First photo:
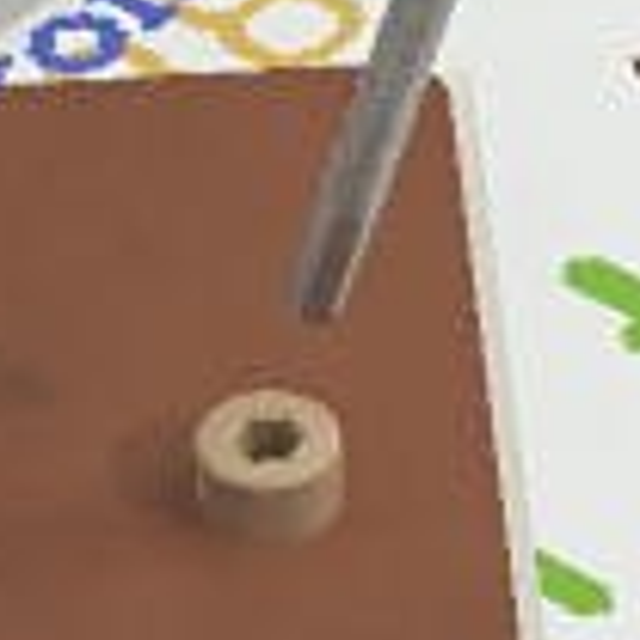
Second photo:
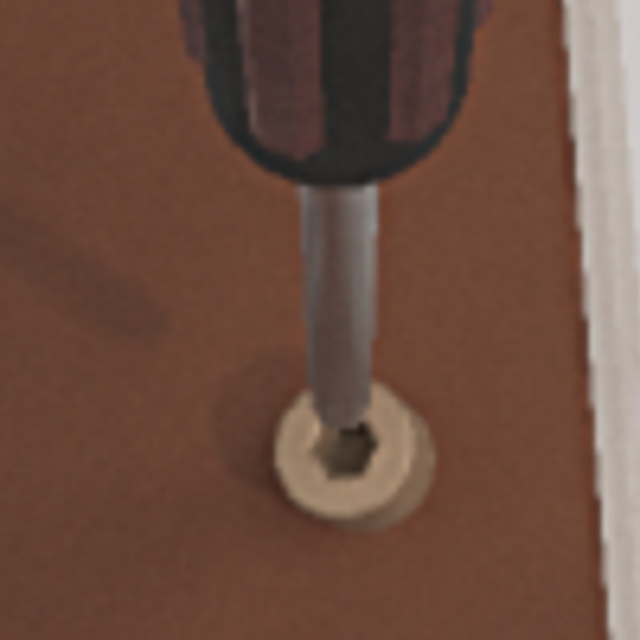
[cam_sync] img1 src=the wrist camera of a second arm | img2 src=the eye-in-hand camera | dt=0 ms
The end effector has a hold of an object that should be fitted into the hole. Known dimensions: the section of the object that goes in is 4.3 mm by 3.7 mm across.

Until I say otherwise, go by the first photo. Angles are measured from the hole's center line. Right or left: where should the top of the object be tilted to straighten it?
left
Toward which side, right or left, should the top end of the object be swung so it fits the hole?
left
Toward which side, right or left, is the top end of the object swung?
right
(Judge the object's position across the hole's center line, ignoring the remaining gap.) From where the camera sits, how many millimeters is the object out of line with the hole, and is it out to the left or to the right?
3.6 mm, to the right
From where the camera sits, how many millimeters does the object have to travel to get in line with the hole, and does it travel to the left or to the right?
3.6 mm, to the left
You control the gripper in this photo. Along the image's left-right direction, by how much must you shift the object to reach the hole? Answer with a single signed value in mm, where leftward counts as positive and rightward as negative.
+3.6 mm
